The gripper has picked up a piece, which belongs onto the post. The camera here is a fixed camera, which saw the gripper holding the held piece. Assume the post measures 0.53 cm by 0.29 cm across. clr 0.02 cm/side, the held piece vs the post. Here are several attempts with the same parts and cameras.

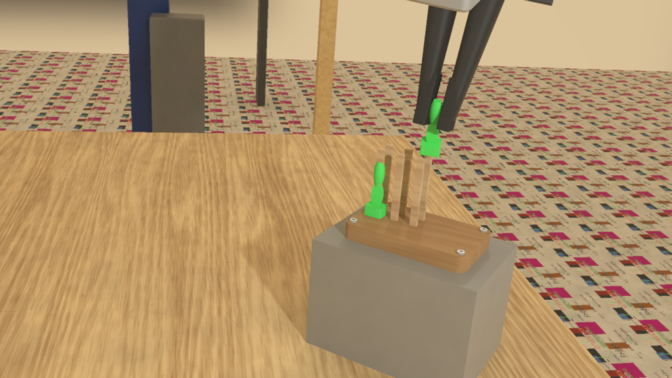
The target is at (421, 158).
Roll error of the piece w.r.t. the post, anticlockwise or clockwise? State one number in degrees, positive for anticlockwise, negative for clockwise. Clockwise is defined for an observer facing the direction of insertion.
20
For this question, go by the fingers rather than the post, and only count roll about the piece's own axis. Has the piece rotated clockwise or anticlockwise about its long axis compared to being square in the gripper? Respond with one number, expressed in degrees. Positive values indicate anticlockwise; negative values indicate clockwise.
12
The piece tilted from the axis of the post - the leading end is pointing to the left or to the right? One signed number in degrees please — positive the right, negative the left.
-1
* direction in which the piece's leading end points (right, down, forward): [-0.03, 0.76, 0.65]

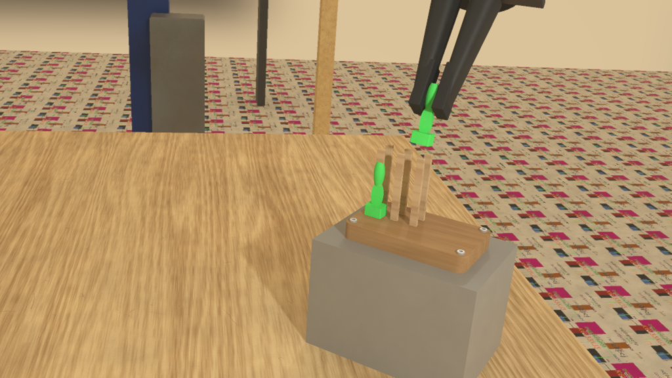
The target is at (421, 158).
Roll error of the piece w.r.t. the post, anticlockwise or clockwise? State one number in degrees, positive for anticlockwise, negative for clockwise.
3
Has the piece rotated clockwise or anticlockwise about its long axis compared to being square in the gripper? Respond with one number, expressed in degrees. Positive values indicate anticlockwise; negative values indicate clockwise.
0
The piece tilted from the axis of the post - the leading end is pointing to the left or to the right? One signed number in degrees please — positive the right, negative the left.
-6
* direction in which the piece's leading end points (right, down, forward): [-0.19, 0.96, 0.22]

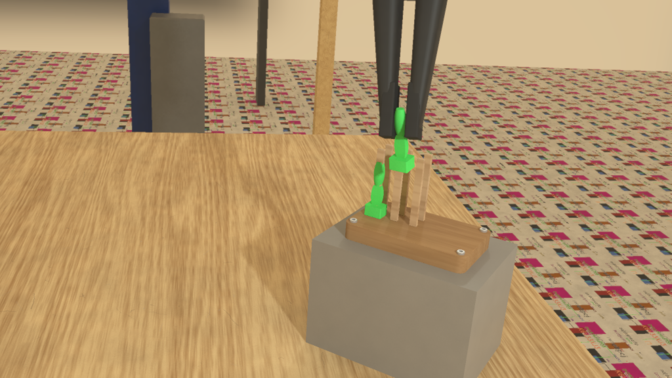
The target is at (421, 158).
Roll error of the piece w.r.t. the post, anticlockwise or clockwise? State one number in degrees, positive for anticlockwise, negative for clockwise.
-3
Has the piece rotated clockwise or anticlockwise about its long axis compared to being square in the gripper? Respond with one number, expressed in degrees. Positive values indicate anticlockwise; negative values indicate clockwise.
-18
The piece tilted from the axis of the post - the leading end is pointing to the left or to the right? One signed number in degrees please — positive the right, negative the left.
7
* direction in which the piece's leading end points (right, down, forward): [0.07, 0.88, 0.47]

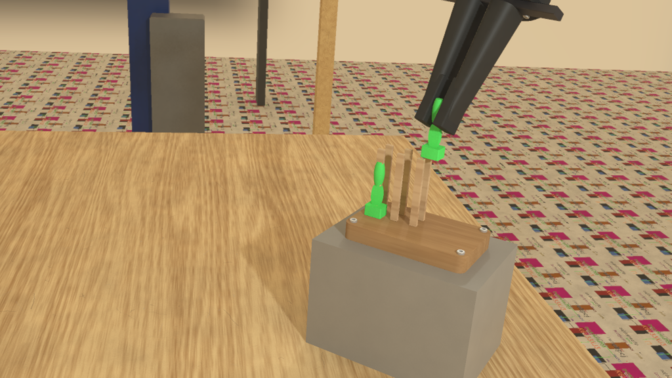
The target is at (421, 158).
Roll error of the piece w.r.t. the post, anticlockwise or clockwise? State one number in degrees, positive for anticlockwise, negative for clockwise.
-2
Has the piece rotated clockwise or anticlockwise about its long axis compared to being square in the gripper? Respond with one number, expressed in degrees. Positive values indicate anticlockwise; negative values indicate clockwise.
15
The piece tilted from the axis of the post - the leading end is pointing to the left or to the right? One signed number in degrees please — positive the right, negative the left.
0
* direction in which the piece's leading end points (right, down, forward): [-0.07, 0.93, 0.37]

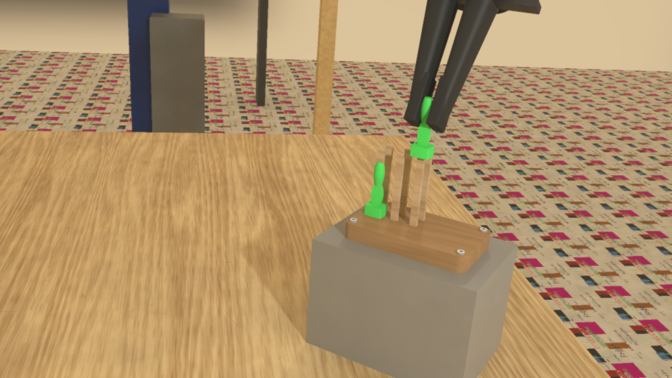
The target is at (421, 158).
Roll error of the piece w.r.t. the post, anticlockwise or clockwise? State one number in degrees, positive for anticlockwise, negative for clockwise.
0
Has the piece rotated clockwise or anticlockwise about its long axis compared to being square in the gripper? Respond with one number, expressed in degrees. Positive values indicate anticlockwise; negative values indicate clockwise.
0
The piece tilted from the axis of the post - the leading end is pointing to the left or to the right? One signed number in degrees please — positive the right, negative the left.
0
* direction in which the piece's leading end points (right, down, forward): [-0.07, 0.93, 0.37]

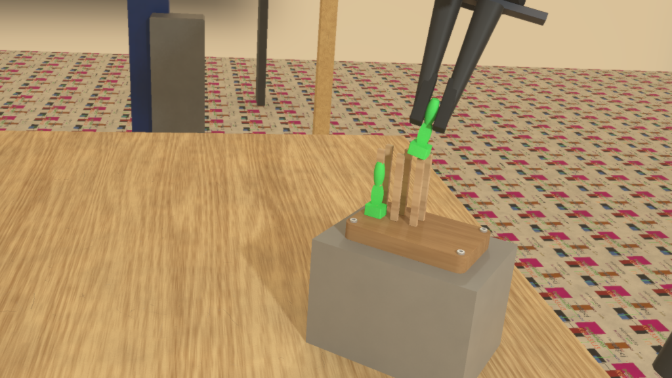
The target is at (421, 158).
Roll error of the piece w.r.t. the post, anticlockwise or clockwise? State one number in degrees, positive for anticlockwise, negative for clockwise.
6
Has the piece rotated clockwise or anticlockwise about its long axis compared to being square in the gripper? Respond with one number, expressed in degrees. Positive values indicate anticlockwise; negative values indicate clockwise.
-10
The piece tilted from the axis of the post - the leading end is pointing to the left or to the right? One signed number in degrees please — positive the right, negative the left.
-10
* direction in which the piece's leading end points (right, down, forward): [-0.23, 0.87, 0.44]

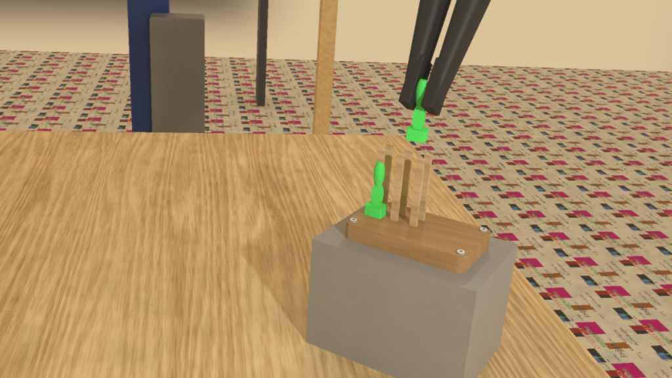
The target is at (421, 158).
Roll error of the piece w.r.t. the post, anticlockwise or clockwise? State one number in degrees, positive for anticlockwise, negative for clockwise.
11
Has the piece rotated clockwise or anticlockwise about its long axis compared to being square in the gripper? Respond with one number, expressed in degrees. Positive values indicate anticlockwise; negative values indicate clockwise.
12
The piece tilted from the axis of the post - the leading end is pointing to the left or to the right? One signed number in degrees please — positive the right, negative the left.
0
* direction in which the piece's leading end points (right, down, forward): [-0.07, 0.93, 0.37]

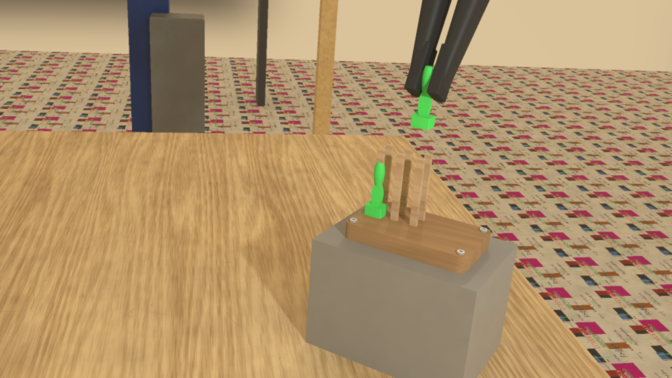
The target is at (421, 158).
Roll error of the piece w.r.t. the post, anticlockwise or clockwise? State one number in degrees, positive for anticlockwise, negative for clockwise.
0
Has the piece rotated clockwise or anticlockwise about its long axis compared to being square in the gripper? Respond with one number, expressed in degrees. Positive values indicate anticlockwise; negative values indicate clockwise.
0
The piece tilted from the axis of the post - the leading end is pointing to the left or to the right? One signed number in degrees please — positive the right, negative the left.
0
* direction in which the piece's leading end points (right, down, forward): [-0.07, 0.93, 0.37]
